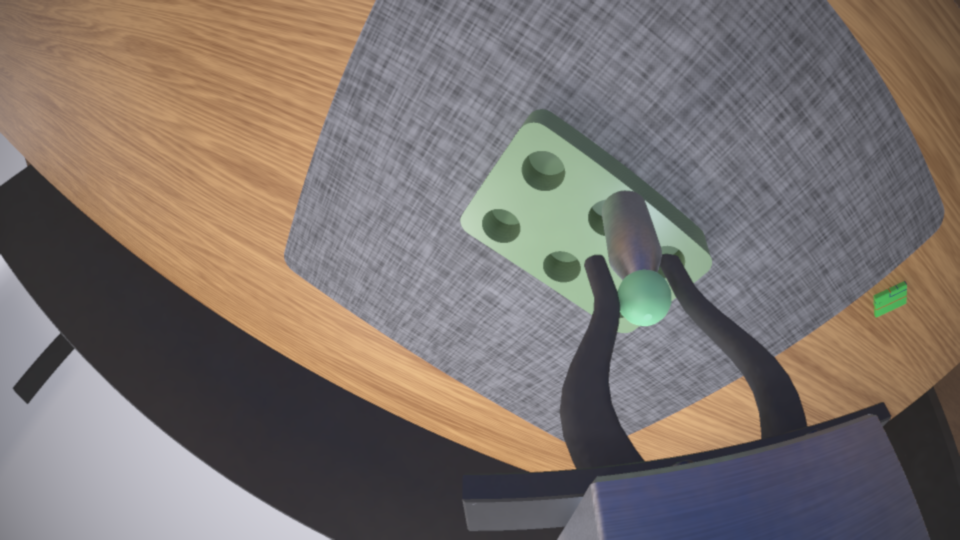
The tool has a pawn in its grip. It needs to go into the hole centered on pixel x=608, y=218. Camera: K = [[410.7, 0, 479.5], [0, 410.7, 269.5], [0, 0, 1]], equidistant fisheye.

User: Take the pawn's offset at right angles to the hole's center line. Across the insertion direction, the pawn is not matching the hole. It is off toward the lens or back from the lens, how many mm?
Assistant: Toward the lens, 14.3 mm.
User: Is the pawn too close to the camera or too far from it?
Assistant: Too close
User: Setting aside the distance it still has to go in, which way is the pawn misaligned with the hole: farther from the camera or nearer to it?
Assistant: Nearer
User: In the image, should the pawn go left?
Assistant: Yes
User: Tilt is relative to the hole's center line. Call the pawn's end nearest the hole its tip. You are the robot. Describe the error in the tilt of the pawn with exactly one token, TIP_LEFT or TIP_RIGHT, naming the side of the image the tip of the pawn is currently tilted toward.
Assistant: TIP_LEFT
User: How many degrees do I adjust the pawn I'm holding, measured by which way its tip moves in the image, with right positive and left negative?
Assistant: 6°
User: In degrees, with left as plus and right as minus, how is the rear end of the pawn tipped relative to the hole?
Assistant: -6°
